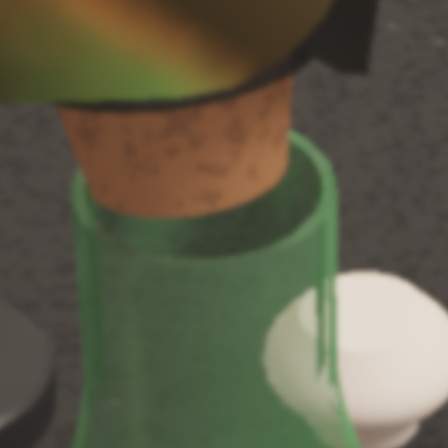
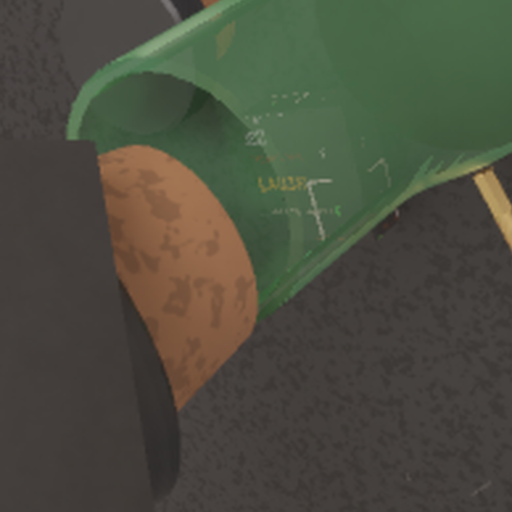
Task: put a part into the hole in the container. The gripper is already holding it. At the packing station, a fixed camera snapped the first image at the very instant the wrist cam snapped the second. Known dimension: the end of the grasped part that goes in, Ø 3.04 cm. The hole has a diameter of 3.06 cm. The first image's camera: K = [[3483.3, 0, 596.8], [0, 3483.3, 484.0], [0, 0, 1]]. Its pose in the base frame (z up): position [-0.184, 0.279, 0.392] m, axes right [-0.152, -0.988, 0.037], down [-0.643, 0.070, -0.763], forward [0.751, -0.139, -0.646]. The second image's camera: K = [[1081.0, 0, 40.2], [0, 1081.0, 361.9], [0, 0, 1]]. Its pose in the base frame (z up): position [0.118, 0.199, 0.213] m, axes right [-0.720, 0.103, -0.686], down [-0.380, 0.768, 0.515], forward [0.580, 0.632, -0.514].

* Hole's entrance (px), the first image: (204, 187)
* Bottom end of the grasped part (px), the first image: (187, 171)
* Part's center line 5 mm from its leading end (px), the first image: (182, 136)
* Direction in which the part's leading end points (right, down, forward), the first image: [0.07, 0.85, 0.52]
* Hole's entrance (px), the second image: (175, 200)
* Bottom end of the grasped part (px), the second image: (175, 250)
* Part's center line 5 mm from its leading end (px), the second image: (141, 271)
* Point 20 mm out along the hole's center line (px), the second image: (57, 283)
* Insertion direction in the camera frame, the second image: [0.69, -0.52, 0.51]
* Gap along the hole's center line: 6 mm
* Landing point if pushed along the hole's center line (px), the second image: (205, 227)
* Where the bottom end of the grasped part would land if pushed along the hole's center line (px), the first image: (189, 207)

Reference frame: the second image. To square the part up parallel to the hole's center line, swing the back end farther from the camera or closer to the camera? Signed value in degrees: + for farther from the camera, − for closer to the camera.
-10

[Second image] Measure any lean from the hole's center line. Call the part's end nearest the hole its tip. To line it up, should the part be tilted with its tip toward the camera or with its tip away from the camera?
Tilt it 10° with its tip away from the camera.
